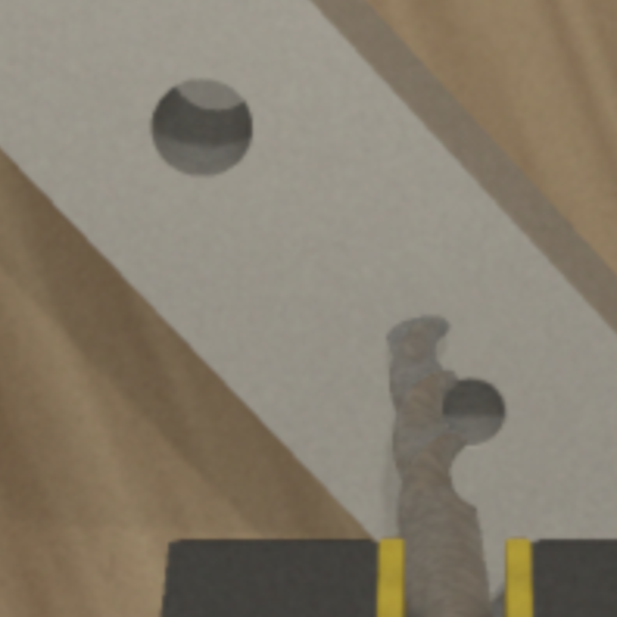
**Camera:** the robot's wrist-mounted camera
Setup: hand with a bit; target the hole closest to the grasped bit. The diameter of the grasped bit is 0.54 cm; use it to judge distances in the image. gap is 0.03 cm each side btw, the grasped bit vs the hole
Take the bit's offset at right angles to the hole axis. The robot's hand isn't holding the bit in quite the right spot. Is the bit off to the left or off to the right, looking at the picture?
It's off to the left.
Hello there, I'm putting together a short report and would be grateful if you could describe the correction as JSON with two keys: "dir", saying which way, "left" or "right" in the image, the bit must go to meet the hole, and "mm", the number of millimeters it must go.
{"dir": "right", "mm": 3.7}
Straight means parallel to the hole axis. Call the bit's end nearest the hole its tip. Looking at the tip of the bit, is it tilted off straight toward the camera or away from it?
Away
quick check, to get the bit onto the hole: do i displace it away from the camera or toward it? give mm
away from the camera, 8.8 mm
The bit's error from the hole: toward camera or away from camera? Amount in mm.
Toward camera, 8.8 mm.
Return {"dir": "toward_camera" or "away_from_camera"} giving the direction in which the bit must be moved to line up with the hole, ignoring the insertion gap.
{"dir": "away_from_camera"}
